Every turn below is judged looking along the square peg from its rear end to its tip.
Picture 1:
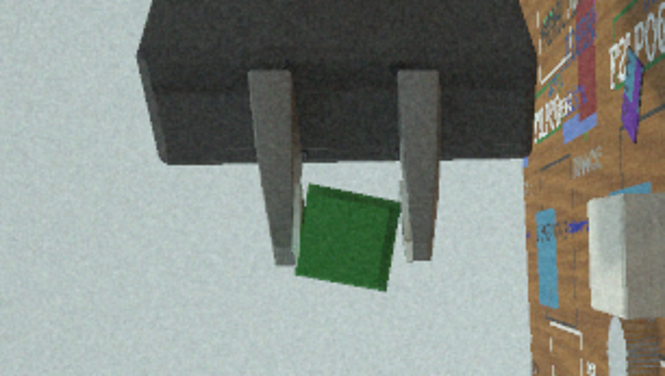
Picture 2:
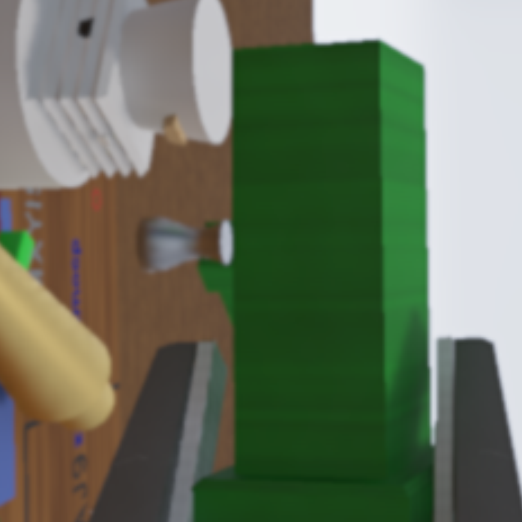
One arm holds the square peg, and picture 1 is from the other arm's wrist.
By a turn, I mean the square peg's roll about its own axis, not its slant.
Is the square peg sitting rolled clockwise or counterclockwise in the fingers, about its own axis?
counterclockwise
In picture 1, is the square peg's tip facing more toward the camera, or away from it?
toward
